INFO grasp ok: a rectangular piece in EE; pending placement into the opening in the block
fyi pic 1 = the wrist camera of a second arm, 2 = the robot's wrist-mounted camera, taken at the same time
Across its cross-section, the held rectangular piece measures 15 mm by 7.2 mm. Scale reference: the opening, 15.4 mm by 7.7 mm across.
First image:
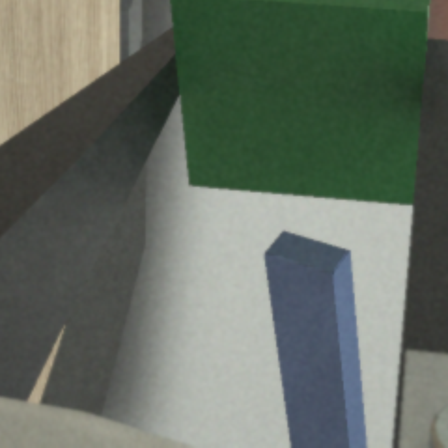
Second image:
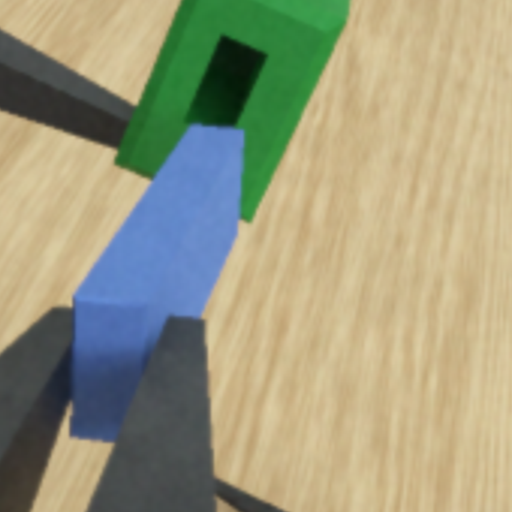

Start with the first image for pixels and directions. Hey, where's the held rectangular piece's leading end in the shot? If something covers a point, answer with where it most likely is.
[306, 250]

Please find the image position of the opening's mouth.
[321, 161]

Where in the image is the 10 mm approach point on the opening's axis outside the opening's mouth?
[321, 204]

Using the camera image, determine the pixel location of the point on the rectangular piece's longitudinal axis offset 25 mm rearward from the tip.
[317, 346]

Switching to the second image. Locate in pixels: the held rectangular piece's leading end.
[215, 179]

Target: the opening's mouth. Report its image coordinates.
[225, 88]

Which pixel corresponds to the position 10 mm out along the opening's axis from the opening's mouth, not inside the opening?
[216, 111]

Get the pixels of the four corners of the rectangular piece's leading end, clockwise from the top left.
[191, 124], [244, 129], [238, 233], [186, 228]

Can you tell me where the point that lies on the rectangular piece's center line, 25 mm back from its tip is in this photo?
[182, 237]

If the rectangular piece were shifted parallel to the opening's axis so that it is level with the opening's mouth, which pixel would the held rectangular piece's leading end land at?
[236, 115]

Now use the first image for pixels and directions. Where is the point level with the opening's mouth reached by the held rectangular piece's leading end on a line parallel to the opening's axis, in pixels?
[305, 147]

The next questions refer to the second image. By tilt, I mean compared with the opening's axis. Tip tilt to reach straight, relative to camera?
5° toward the camera.

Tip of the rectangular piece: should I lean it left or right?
Left.

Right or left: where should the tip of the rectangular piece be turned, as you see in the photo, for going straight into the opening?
left

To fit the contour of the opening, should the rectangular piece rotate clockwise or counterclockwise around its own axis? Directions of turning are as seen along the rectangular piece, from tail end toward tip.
Clockwise

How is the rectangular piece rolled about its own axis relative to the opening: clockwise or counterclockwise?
Counterclockwise

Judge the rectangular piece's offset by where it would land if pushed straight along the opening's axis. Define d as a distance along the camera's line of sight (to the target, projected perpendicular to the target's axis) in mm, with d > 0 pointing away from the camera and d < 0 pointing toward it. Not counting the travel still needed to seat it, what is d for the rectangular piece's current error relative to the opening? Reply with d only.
4

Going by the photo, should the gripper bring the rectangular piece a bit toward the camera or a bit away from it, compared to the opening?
A bit toward the camera, 4 mm.

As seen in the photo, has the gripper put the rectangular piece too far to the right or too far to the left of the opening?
It has put it too far to the right.

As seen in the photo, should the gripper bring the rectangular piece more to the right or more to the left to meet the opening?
It should bring it more to the left.

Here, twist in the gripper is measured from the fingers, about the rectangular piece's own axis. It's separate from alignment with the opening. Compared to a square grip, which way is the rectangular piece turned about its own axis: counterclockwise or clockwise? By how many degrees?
0 degrees
